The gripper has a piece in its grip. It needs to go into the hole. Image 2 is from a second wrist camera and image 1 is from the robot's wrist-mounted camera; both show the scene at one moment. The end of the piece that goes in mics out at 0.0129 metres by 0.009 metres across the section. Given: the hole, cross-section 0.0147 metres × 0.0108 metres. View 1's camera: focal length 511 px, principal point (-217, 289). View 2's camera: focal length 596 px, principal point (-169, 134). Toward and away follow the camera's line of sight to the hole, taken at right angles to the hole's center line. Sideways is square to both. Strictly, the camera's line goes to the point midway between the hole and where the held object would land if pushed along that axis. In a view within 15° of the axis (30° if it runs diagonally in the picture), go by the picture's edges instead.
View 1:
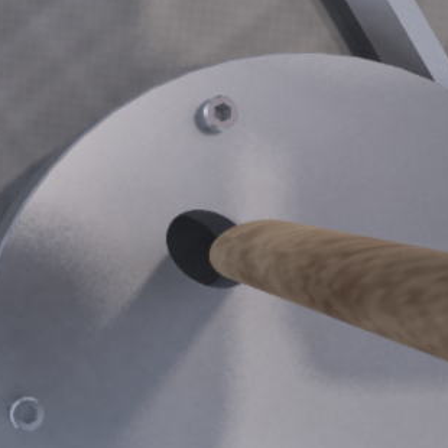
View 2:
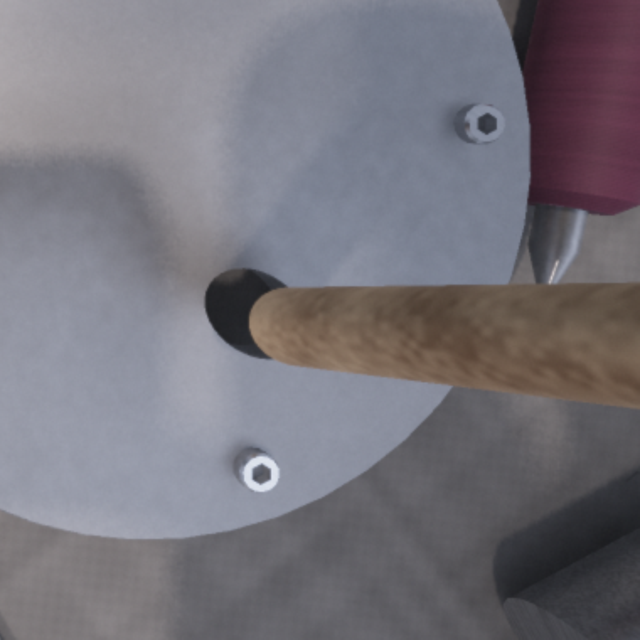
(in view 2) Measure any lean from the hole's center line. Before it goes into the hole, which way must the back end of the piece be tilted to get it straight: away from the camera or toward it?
The back end must be tilted 2.6° toward the camera.
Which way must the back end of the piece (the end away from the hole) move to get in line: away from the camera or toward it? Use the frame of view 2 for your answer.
Toward it
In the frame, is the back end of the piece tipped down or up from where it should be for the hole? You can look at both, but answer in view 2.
up
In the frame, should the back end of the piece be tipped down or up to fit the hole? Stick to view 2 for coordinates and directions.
down
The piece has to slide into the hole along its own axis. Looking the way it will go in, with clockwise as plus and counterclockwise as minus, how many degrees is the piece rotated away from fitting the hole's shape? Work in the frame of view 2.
-32.9°
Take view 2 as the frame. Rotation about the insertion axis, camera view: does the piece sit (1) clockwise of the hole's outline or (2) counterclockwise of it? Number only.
2
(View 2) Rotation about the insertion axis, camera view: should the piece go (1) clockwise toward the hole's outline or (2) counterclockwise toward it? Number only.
1
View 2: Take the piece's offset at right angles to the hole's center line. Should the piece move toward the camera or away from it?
away
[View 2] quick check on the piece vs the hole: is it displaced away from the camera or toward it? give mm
toward the camera, 1.0 mm
